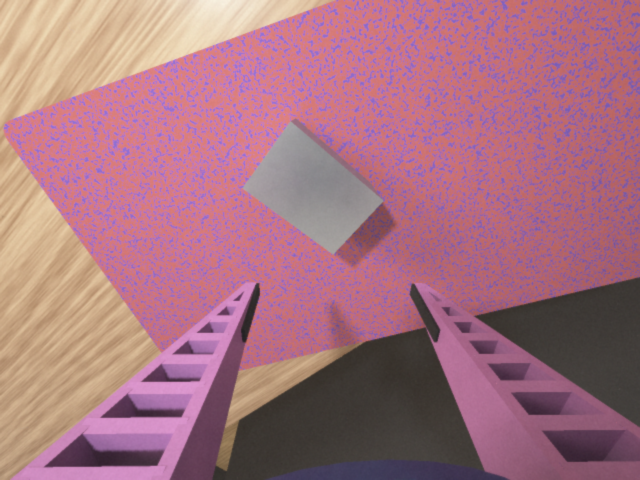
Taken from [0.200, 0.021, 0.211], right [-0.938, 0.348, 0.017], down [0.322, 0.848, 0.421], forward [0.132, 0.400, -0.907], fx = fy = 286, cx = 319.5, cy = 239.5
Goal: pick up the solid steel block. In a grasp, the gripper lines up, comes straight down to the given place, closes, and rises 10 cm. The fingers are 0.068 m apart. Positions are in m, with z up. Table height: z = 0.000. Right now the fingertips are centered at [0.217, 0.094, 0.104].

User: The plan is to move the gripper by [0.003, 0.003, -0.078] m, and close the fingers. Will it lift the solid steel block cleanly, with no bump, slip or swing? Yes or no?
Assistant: No

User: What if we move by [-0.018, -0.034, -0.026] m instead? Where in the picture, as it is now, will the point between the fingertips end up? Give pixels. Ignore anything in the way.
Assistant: [344, 190]

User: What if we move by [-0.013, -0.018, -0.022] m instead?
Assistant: [346, 225]

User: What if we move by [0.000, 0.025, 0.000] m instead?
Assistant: [352, 328]

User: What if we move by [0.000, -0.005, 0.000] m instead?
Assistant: [331, 279]

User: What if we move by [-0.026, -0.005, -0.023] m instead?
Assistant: [377, 239]

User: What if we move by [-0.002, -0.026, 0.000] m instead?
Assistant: [318, 237]

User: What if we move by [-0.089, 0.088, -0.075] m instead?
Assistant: [475, 286]

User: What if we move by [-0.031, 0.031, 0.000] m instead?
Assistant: [417, 320]
